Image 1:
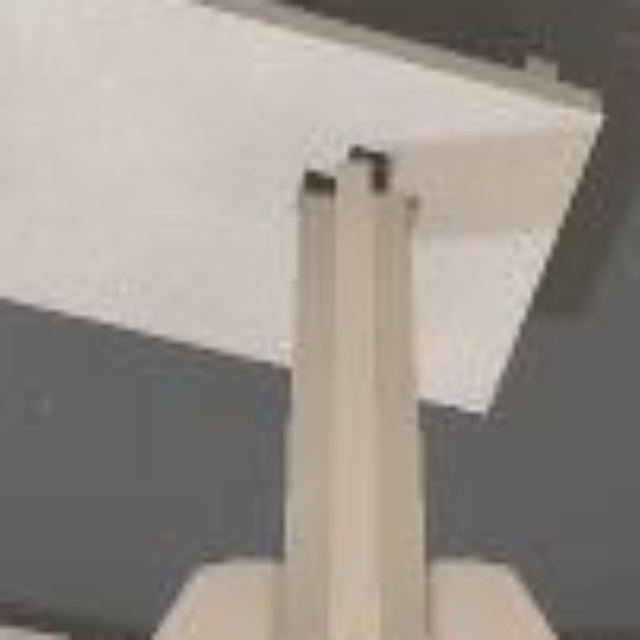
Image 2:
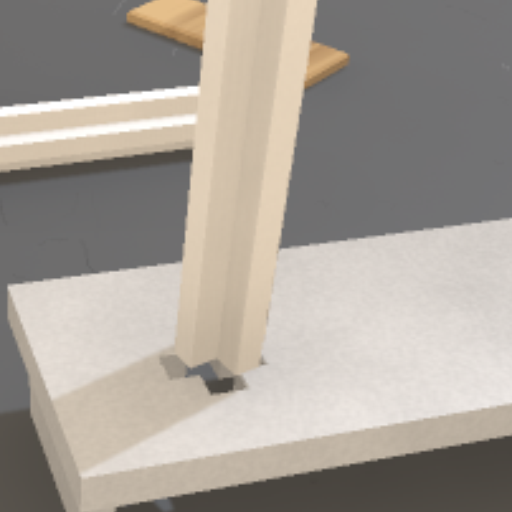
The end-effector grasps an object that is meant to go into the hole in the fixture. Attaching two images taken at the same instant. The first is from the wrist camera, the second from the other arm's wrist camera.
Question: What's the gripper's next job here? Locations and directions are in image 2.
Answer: Twist the object 16° clockwise, as seen from its rear end. Shift the object 0.7 mm left. Then guide it straight in.
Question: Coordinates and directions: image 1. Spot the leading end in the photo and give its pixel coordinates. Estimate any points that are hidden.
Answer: (354, 206)
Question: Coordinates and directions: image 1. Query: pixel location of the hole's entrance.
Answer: (358, 205)
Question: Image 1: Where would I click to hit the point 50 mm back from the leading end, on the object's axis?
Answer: (354, 520)
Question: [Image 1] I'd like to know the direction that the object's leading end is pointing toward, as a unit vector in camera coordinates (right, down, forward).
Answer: [0.00, -0.65, 0.76]
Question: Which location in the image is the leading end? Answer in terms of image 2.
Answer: (219, 351)
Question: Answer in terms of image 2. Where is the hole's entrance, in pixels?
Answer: (211, 359)
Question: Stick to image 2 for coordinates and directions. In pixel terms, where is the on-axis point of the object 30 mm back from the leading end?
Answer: (249, 110)
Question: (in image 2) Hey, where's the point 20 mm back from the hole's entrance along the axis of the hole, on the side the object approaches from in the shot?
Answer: (230, 209)
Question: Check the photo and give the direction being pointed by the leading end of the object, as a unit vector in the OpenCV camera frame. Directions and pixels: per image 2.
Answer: [-0.03, 0.77, 0.64]
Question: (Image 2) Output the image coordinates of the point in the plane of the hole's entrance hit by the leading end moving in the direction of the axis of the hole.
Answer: (217, 361)
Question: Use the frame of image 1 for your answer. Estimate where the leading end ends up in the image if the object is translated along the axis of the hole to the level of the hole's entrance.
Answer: (354, 199)
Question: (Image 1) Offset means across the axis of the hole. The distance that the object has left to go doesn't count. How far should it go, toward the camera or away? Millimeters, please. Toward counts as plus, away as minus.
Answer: -0.6 mm
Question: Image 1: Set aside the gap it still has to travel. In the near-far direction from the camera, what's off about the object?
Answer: It's too near the camera.
